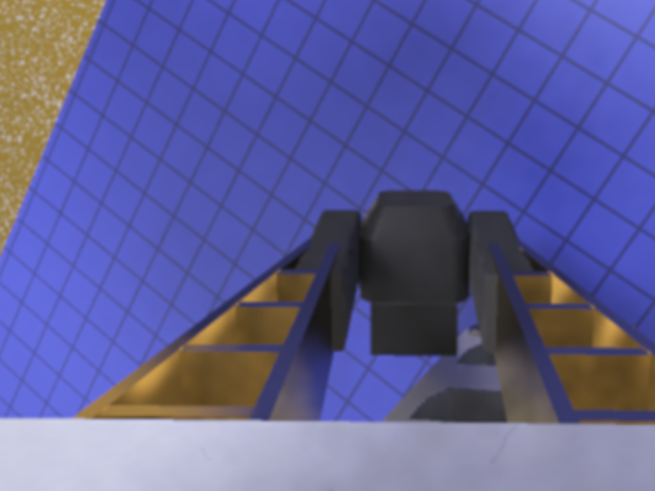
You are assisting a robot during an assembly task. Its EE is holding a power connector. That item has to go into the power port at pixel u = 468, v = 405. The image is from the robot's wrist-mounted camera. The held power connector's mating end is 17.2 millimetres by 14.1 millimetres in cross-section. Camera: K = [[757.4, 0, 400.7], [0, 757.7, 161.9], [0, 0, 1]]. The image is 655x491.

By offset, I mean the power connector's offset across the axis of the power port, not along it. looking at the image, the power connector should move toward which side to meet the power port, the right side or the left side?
the right side
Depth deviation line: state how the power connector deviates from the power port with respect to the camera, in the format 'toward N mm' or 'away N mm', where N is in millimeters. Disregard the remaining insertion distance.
away 18.3 mm
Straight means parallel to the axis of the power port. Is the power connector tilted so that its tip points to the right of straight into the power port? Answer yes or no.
no
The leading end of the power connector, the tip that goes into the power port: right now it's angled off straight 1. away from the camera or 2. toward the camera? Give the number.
1
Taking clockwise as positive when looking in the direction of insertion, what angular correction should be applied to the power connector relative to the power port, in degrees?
20°
